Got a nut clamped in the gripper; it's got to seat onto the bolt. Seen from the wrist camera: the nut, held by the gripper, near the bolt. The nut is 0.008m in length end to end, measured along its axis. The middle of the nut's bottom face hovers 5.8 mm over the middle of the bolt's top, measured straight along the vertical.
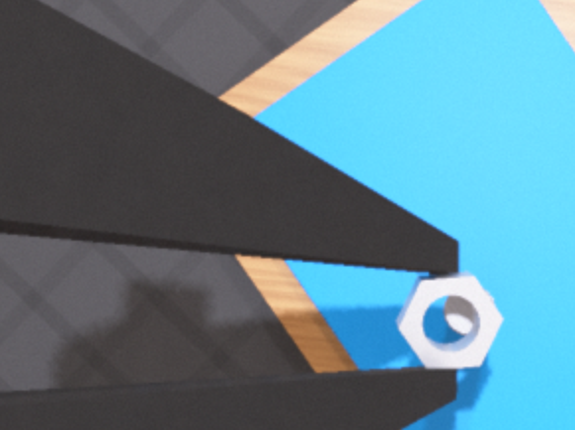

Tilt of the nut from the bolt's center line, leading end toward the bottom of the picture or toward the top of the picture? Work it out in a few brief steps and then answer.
Leading end at [446, 316]
10 mm back along its center line: [452, 325]
If it were straight, that would be at [443, 316]
The difference has a component of 8.9 px toward the bottom of the picture
At about 5.74 px/mm, that's 8.9 / 5.74 = 1.6 mm
Its tail end leans asin(1.6 / 10) = 9° that way, so its leading end points toward the top of the picture
Answer: Up
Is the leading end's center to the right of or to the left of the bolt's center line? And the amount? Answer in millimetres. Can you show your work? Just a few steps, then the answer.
Leading end at [446, 316], bolt at [469, 309]
Gap along the axis ≈ 5.8 mm
Pushed straight on, it lands at [447, 316]
Its miss has a component of 22.0 px to the left
Scale that way ≈ 5.27 px/mm
Offset = 22.0 / 5.27 = 4.2 mm
Answer: Left, 4.2 mm
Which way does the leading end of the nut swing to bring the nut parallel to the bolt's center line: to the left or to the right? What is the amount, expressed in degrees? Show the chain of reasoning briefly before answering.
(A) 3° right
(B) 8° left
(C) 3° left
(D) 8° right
Leading end at [446, 316]
10 mm back along its center line: [452, 325]
If it were straight, that would be at [443, 316]
The difference has a component of 8.3 px to the right
At about 5.74 px/mm, that's 8.3 / 5.74 = 1.4 mm
Its tail end leans asin(1.4 / 10) = 8° that way, so its leading end points to the left
Answer: D
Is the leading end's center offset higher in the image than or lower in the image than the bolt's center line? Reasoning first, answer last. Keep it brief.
Leading end at [446, 316], bolt at [469, 309]
Gap along the axis ≈ 5.8 mm
Pushed straight on, it lands at [447, 316]
Its miss has a component of 6.7 px toward the bottom of the picture
Scale that way ≈ 5.26 px/mm
Offset = 6.7 / 5.26 = 1.3 mm
Answer: Lower
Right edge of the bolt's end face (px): [494, 309]
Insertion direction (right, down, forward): [0.02, -0.02, 1.00]
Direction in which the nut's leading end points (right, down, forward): [-0.12, -0.17, 0.98]
